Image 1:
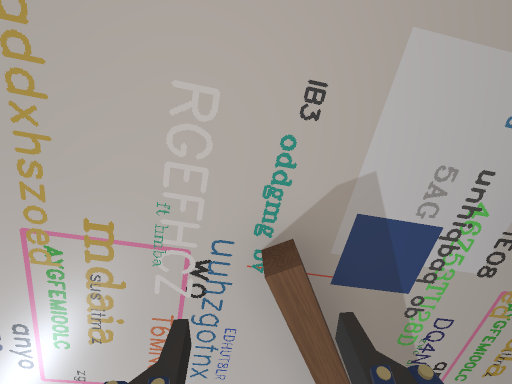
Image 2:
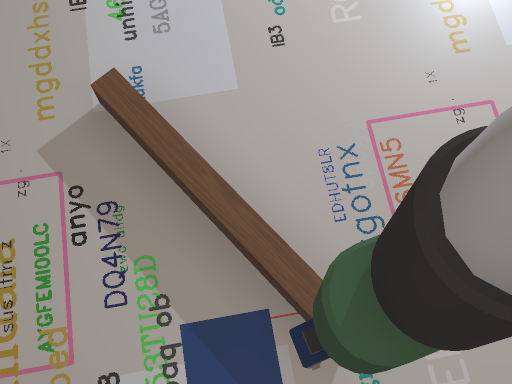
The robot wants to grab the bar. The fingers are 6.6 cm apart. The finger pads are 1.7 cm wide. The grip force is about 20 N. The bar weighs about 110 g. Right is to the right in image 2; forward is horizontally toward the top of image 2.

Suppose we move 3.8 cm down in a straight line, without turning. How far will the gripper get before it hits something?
All the way
